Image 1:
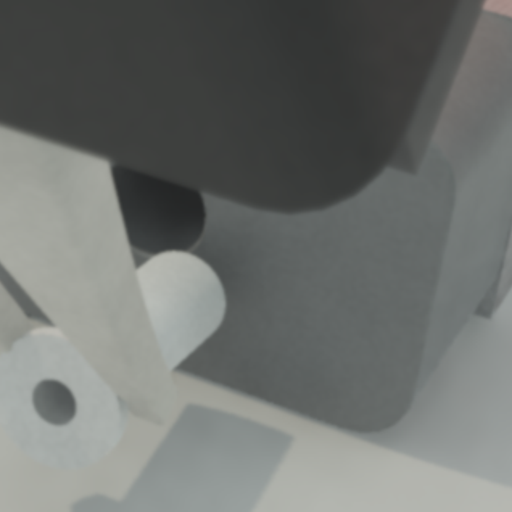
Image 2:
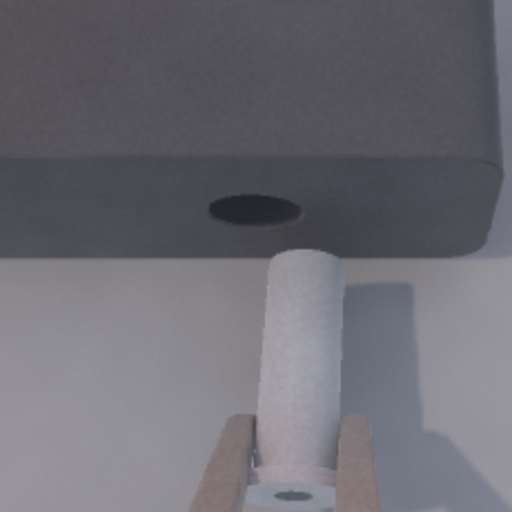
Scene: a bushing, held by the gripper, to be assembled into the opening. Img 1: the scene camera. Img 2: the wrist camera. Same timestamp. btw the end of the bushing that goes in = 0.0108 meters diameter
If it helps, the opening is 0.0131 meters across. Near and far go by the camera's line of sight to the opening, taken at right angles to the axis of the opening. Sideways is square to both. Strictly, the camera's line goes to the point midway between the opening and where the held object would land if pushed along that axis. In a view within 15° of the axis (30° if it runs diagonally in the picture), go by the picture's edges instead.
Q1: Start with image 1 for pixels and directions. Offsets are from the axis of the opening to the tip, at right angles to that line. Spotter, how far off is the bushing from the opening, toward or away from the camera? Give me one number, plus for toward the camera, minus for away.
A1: -2.3 mm
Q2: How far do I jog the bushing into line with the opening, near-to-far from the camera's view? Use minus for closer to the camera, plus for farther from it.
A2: -2.3 mm
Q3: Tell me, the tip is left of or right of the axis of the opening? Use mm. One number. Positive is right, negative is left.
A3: 9.4
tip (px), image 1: [180, 296]
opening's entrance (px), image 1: [152, 206]
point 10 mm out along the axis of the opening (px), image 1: [114, 243]
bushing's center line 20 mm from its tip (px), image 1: [104, 360]
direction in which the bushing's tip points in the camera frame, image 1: [0.50, -0.27, 0.82]
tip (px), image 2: [306, 265]
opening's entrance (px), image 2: [255, 213]
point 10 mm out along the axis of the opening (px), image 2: [251, 282]
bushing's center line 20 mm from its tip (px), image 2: [299, 404]
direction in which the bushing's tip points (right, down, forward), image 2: [0.01, -0.82, 0.57]
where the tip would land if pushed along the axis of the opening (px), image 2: [308, 229]
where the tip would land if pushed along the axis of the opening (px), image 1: [200, 275]
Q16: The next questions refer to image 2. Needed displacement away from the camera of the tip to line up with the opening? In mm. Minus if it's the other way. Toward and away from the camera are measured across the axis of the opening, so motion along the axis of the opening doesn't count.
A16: -6.1
